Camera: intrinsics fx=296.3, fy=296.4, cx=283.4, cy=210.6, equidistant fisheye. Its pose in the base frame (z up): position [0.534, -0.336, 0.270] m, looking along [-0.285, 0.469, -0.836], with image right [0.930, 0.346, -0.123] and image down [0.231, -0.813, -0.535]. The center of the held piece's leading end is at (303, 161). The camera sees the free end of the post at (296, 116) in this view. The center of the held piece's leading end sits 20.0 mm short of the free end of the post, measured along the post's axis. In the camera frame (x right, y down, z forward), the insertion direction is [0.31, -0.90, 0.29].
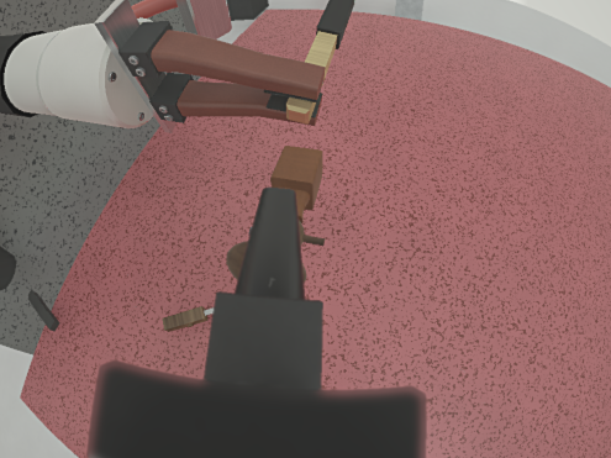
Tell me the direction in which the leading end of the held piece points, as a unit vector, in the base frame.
[-0.08, 0.99, -0.10]

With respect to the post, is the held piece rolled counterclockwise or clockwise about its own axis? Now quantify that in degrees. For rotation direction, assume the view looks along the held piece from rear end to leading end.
9° counterclockwise

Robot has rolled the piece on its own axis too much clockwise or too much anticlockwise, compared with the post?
anticlockwise

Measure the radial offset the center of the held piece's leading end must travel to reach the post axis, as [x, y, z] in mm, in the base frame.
[-9.0, -0.2, 1.0]

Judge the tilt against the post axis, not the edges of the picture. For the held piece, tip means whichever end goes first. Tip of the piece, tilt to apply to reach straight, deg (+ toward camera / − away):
18°

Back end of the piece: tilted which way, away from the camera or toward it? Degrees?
Toward the camera, 18°

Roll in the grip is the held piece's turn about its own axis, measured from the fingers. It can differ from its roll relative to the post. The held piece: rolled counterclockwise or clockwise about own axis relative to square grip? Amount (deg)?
9° counterclockwise

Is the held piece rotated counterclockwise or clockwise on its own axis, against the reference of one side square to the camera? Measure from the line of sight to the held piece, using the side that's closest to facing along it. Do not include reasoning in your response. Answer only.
Counterclockwise

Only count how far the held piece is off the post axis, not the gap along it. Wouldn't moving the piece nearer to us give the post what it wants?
No

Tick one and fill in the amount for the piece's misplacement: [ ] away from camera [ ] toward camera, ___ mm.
Toward camera, 2.0 mm

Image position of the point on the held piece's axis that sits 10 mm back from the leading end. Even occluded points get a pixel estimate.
(297, 180)

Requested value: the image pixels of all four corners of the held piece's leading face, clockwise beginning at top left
(284, 144), (323, 149), (322, 178), (286, 172)

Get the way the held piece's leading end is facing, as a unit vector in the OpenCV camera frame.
[0.28, -0.77, 0.57]

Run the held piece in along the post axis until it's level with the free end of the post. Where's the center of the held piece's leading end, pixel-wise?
(317, 121)

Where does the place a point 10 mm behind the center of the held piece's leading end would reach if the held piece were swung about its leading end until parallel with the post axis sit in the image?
(296, 184)
